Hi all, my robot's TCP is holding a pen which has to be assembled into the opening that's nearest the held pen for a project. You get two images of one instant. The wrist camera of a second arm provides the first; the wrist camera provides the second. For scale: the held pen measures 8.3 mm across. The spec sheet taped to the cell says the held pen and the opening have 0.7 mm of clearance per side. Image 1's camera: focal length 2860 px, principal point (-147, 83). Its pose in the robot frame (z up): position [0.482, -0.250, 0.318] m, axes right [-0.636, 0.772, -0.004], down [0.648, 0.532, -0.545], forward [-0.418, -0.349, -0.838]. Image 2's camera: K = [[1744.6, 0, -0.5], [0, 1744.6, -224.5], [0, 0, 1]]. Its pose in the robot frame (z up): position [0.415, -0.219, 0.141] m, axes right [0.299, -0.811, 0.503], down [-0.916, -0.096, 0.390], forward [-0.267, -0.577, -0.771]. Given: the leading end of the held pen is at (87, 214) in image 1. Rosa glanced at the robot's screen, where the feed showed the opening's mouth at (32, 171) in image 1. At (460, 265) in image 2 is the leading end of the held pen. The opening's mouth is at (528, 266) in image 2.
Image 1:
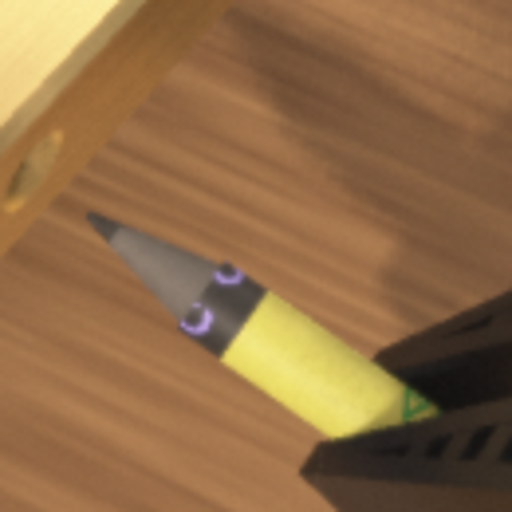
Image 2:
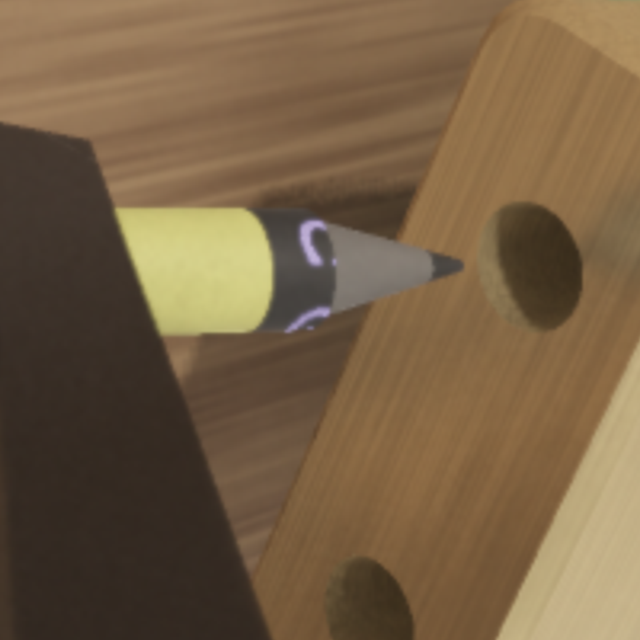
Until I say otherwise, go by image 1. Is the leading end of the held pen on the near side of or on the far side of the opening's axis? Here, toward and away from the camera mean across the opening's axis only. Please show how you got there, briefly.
Image 1: leading end at (87, 214), opening at (32, 171)
Image 2: leading end at (460, 265), opening at (528, 266)
Let g be the gap along the axis, d the offset away from image 1's camera, and s the offset downward in image 1
s ≈ 0.4 mm
In image 1 it looks 6.8 mm out along the axis: 0.96 g + 0.28 d = 6.8
In image 2 it looks 4.8 mm out along the axis: 0.62 g + 0.76 d - 0.18 s = 4.8
Solving: g = 6.8 mm, d = 0.8 mm
So: far side

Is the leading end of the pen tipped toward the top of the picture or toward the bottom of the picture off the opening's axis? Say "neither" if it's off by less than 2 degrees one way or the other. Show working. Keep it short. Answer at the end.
Leading end at (87, 214)
30 mm back along its center line: (339, 392)
If it were straight, that would be at (339, 386)
The difference has a component of 4.5 px toward the bottom of the picture
At about 10.38 px/mm, that's 4.5 / 10.38 = 0.4 mm
Its tail end leans asin(0.4 / 30) = 1° that way, so its leading end points toward the top of the picture
So: neither

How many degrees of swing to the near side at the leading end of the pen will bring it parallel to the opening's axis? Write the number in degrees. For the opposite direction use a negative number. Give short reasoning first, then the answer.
If it were straight, the pen would be seen about 75° from end-on
It's seen about 88° from end-on
Its tail end leans 88 - 75 = 13° to the far side, so its leading end points to the near side
So: -13
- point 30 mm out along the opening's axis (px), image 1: (280, 341)
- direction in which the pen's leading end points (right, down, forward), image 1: [-0.81, -0.57, 0.14]
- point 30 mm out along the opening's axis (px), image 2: (238, 296)
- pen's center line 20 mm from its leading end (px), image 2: (225, 269)
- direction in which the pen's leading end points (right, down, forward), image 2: [0.92, 0.09, 0.38]
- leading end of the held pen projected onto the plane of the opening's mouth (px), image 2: (520, 259)
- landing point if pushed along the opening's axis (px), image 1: (32, 176)
